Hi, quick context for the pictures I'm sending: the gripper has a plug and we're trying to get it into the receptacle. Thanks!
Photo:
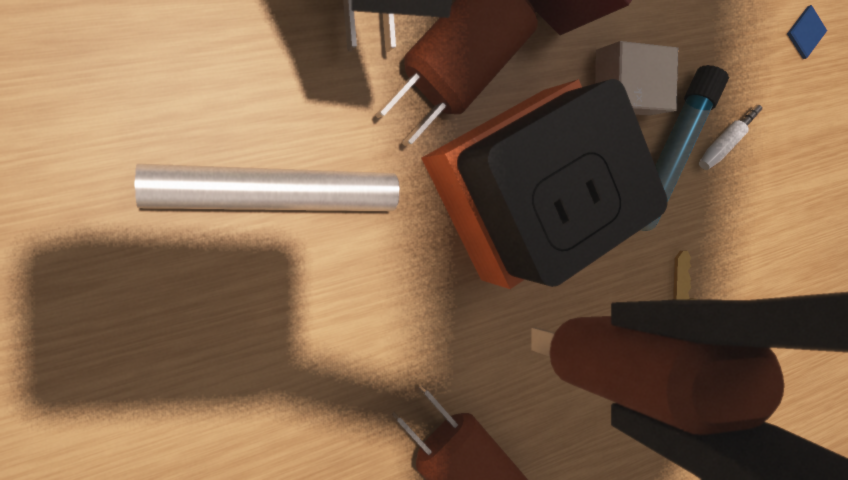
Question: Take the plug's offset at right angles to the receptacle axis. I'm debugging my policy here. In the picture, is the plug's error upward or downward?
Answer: Downward

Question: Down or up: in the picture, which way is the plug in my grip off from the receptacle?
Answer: down

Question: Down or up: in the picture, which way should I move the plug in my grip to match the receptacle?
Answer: up

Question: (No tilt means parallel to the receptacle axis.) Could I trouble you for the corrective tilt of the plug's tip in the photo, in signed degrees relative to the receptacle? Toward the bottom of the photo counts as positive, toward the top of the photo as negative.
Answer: -4°

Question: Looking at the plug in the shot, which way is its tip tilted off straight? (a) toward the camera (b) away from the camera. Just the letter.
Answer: b

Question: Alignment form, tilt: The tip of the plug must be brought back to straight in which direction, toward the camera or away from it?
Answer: The tip must be brought back 4° toward the camera.

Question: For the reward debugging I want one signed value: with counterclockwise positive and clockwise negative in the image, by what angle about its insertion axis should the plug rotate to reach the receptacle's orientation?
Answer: 30°

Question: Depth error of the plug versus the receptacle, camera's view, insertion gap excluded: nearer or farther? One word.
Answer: nearer
